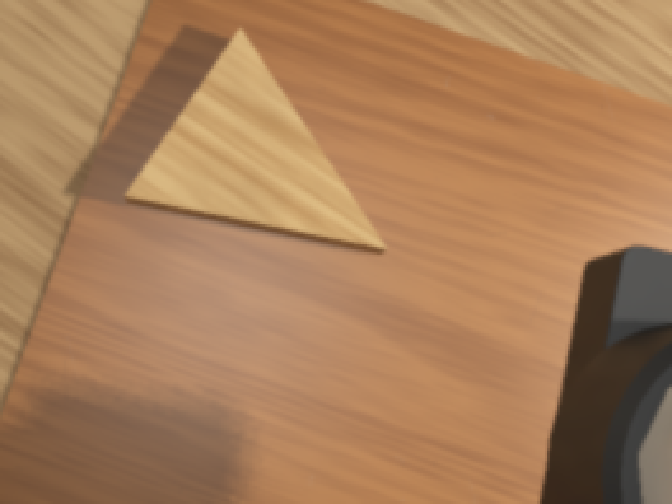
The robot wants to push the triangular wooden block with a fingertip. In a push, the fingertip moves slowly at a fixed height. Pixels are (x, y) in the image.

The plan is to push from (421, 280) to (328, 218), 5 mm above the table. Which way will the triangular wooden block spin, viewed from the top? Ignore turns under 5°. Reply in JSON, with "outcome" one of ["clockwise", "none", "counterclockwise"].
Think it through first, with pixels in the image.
In the image, it goes mostly left.
The center of mass is at (249, 161).
The push's line passes through the center of mass.
Pushing left, through the center of mass, slides it with almost no turn.
Answer: {"outcome": "none"}
